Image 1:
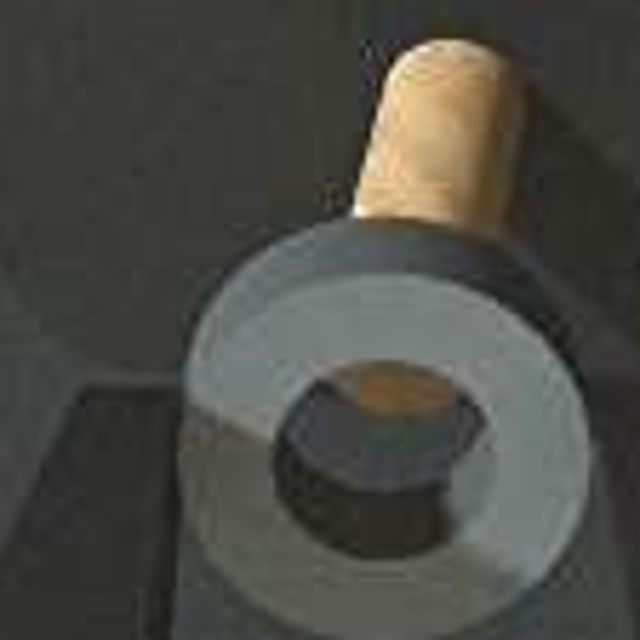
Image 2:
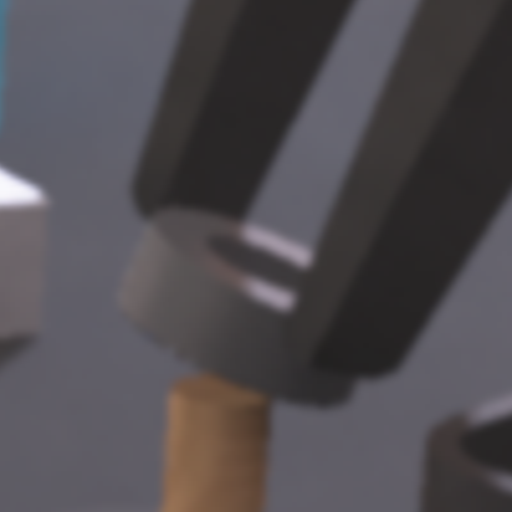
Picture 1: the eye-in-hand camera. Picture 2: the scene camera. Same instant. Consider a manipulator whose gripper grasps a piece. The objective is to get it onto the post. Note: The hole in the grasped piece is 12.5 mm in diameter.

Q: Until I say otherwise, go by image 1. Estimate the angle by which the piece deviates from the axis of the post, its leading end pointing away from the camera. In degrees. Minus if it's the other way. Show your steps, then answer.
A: If it were straight, the piece would be seen about 45° from end-on
It's seen about 27° from end-on
Its tail end leans 45 - 27 = 18° closer to the camera, so its leading end points farther from the camera
=> +18
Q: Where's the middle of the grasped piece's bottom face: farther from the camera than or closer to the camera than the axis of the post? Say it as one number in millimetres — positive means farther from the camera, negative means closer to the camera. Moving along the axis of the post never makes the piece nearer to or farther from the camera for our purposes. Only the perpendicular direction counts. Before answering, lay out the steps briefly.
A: Image 1: leading end at [382, 394], post at [393, 358]
Image 2: leading end at [233, 348], post at [222, 390]
Let g be the gap along the axis, d the offset away from image 1's camera, and s the offset to the right in image 1
s ≈ -0.1 mm
In image 1 it looks 2.1 mm out along the axis: 0.7 g + 0.72 d = 2.1
In image 2 it looks 3.8 mm out along the axis: 0.95 g - 0.12 d - 0.28 s = 3.8
Solving: g = 3.9 mm, d = -0.8 mm
=> -0.8
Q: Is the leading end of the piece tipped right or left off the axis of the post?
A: Left
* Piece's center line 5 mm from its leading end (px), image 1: [383, 435]
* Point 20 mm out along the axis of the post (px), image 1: [332, 612]
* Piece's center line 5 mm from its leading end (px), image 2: [256, 298]
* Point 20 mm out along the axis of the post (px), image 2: [237, 174]
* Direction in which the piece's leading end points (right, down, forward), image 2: [-0.37, 0.87, 0.33]
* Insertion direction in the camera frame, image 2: [-0.03, 0.95, 0.31]
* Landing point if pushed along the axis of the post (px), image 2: [230, 389]
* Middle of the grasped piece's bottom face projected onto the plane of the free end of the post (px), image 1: [394, 348]
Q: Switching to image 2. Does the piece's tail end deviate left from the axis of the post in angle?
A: No
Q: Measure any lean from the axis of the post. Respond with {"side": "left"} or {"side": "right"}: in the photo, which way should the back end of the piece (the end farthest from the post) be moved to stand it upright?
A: {"side": "left"}
